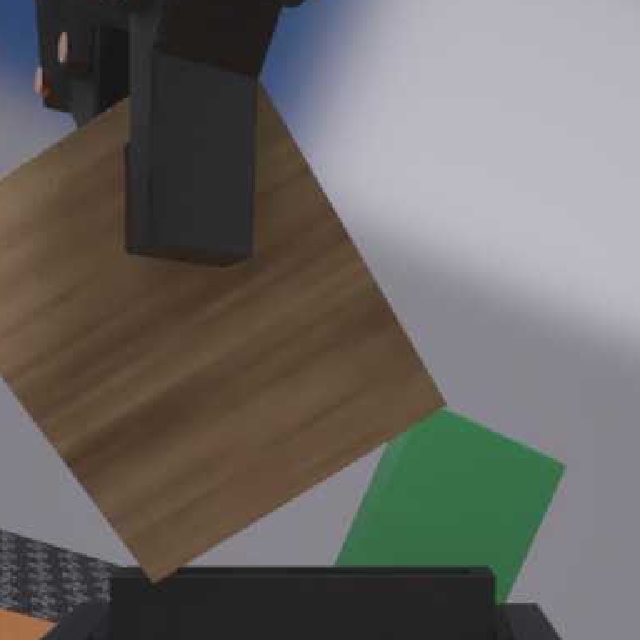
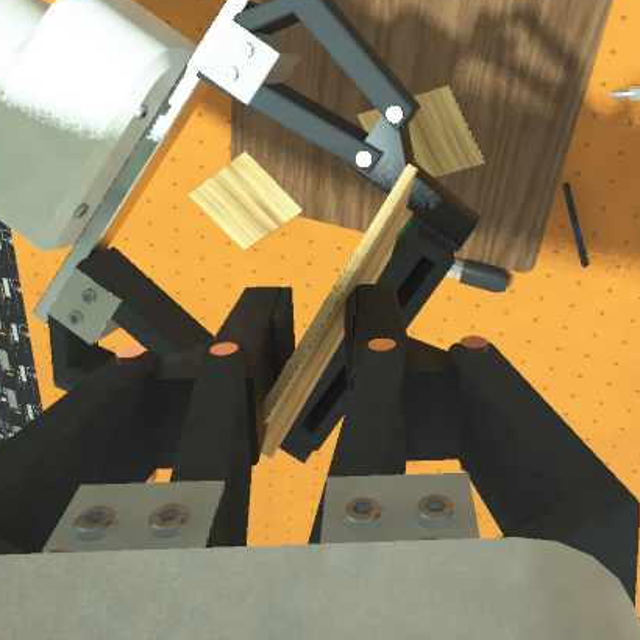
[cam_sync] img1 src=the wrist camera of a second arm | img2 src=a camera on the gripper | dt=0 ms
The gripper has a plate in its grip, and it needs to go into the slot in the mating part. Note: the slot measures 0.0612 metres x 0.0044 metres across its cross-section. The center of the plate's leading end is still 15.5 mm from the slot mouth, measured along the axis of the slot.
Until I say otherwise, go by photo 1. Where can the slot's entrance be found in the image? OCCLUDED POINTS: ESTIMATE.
(305, 571)
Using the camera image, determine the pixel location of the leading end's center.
(299, 493)
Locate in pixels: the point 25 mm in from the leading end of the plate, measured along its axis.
(218, 369)
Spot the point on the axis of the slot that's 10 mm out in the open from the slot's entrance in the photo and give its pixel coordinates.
(304, 518)
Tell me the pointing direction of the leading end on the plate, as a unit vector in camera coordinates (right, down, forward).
[0.51, 0.82, 0.27]
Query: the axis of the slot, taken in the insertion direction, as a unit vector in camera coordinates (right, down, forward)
[0.00, 1.00, 0.09]
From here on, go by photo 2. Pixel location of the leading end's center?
(330, 351)
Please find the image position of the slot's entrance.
(366, 347)
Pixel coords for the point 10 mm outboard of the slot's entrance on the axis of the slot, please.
(363, 362)
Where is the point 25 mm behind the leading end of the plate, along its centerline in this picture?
(331, 334)
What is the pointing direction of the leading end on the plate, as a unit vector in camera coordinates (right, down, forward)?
[-0.10, 0.36, 0.93]
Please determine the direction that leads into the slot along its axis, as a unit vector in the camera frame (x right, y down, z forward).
[0.03, -0.20, 0.98]
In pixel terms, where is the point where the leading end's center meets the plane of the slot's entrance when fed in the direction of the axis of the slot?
(337, 327)
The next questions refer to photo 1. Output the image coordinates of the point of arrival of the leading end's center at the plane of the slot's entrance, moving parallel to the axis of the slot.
(300, 582)
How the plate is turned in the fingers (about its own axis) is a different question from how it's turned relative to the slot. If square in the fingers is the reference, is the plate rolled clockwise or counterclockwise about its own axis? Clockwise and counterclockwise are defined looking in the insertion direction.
Clockwise
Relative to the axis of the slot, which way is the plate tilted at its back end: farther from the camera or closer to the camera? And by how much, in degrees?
11° closer
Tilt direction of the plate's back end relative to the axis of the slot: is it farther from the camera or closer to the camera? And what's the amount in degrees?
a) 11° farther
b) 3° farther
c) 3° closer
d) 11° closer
d
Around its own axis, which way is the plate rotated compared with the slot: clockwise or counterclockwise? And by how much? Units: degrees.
4° counterclockwise
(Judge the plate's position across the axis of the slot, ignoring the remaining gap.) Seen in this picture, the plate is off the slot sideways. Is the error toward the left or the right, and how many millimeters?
Toward the left, 0.9 mm
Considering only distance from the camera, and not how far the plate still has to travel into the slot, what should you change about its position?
Move it farther from the camera
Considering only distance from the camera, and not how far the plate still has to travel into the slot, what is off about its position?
It is too close to the camera
